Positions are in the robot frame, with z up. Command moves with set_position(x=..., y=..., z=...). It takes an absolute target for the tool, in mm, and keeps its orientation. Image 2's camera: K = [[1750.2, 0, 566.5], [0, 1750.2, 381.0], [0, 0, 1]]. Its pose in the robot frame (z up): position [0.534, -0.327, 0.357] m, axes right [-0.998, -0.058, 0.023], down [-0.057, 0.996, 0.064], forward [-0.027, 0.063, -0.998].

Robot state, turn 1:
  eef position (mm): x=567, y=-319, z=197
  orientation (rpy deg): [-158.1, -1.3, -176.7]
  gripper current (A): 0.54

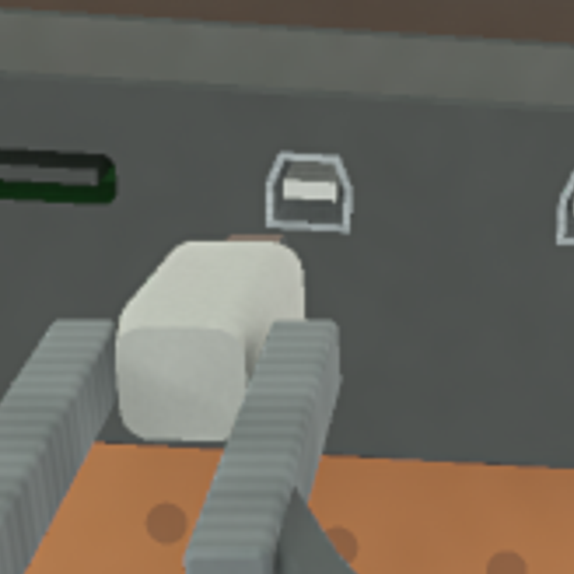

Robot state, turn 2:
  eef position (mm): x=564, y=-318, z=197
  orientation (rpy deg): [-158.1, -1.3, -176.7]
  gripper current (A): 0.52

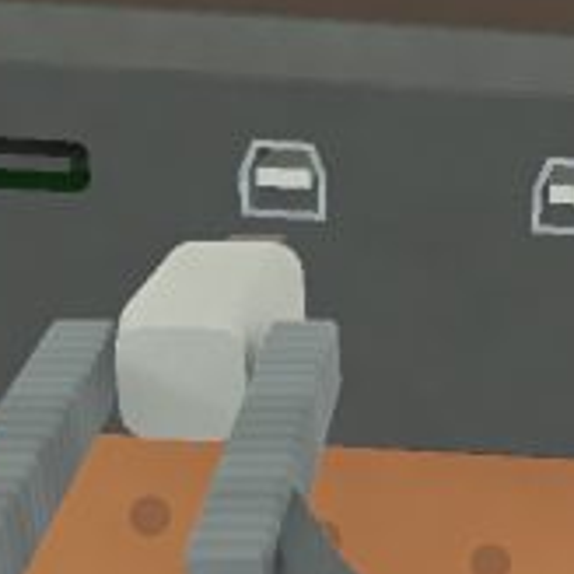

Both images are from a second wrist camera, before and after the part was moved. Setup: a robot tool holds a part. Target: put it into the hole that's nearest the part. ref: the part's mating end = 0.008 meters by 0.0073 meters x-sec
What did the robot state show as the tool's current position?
x=564, y=-318, z=197
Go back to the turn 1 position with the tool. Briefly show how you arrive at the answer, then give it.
Now at x=564, y=-318, z=197
Move by x=3, y=-1, z=0
x: 564 + 3 = 567
y: -318 - 1 = -319
z: 197 + 0 = 197
Final answer: set_position(x=567, y=-319, z=197)
